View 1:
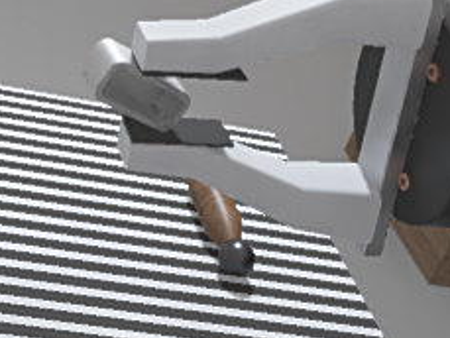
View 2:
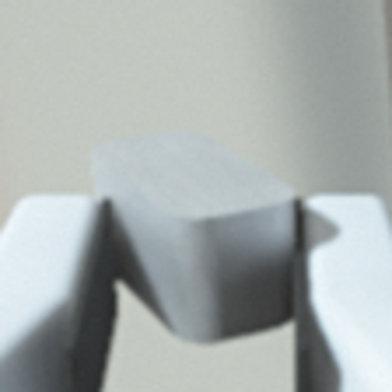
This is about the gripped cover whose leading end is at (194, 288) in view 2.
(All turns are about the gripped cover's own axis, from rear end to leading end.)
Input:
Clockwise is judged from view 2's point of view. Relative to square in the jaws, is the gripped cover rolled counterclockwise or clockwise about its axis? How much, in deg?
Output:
27° counterclockwise
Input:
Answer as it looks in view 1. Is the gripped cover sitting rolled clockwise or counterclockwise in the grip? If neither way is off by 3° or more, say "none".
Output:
Clockwise
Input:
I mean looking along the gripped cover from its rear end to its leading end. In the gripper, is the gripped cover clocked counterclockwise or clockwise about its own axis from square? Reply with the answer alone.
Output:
Counterclockwise
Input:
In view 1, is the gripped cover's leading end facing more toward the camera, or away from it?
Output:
Toward
